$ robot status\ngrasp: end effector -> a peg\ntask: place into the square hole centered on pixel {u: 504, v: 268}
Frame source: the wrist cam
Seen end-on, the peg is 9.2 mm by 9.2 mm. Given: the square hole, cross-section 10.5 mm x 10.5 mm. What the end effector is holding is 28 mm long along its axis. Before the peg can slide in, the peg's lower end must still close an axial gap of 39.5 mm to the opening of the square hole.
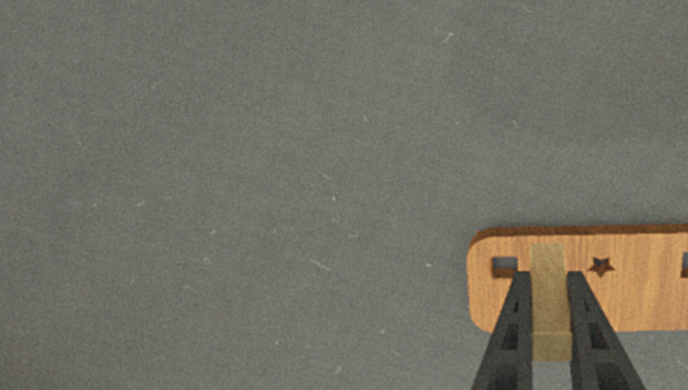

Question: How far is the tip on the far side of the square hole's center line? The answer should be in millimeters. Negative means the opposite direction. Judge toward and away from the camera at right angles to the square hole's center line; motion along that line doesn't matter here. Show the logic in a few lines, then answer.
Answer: Tip at (546, 255), square hole at (504, 268)
Gap along the axis ≈ 39.5 mm
Pushed straight in, it lands at (540, 175)
Its miss has a component of 92.8 px to the near side
Scale that way ≈ 2.26 px/mm
Offset = 92.8 / 2.26 = 41.1 mm
Answer: -41.1
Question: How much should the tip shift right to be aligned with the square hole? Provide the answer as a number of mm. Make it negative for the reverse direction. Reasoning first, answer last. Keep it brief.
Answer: Tip at (546, 255), square hole at (504, 268)
Gap along the axis ≈ 39.5 mm
Pushed straight in, it lands at (540, 175)
Its miss has a component of 36.2 px right
Scale that way ≈ 2.71 px/mm
Offset = 36.2 / 2.71 = 13.4 mm
Answer: -13.4
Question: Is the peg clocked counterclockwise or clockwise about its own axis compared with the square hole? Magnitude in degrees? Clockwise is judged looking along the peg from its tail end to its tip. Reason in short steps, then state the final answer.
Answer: Across its tip, its midline runs from (530, 255) to (561, 255)
Matched to the square hole, that would run from (530, 255) to (561, 254)
So it's rolled about 1° clockwise
Answer: 1 deg clockwise
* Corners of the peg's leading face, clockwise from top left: (531, 243), (561, 243), (560, 267), (530, 267)
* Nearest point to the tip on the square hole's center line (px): (500, 365)
